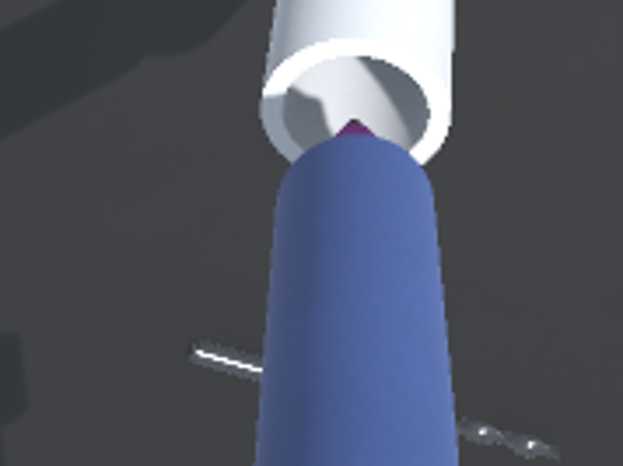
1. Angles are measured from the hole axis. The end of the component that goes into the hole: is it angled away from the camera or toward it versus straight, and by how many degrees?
Away from the camera, 20°

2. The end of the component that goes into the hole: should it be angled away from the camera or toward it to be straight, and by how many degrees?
Toward the camera, 20°

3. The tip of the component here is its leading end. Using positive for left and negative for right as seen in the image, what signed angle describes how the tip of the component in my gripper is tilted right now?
2°

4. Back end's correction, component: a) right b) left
b
